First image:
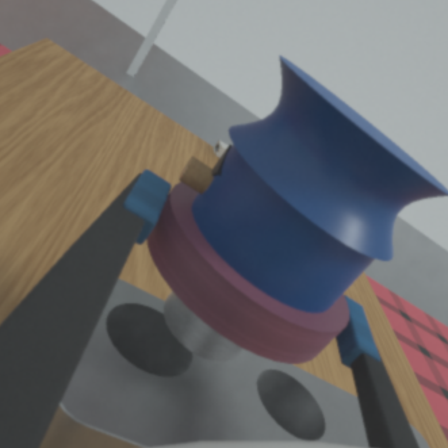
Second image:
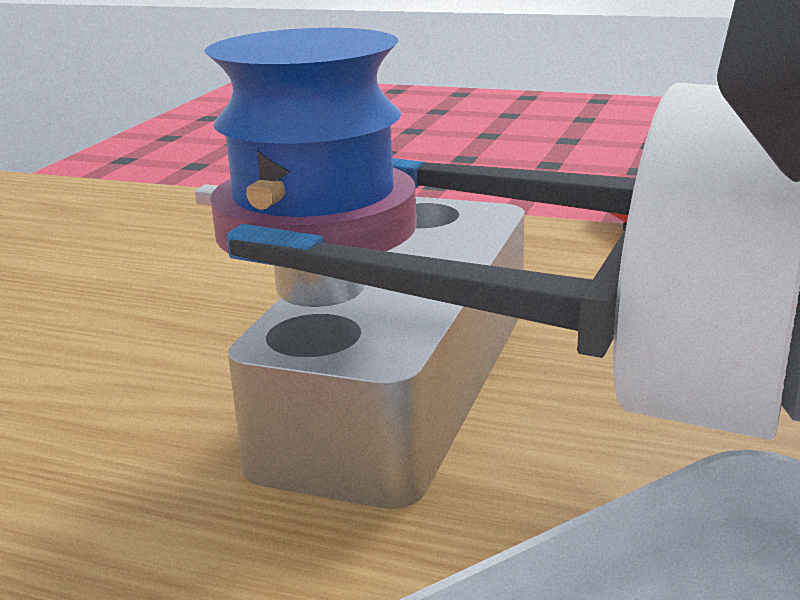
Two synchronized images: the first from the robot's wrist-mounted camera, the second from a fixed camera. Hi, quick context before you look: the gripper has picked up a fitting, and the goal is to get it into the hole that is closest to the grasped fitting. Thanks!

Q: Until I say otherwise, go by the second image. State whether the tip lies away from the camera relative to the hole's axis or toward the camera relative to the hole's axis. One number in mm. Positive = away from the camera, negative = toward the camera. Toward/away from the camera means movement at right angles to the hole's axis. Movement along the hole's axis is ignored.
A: 10
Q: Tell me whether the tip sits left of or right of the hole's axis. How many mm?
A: Right, 3 mm
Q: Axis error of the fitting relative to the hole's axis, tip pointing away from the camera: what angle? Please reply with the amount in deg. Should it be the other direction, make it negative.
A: 0
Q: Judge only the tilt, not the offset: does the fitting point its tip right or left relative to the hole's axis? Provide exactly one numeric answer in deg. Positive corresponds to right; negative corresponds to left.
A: 0
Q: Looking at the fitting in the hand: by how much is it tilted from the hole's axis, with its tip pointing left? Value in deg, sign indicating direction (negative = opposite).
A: 0
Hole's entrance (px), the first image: (151, 338)
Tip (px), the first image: (201, 328)
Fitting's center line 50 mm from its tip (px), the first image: (310, 193)
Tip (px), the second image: (321, 288)
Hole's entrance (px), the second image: (313, 334)
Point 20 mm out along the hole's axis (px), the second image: (308, 270)
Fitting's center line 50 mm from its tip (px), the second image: (308, 121)
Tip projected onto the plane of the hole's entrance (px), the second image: (323, 317)
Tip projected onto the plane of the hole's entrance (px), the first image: (184, 349)
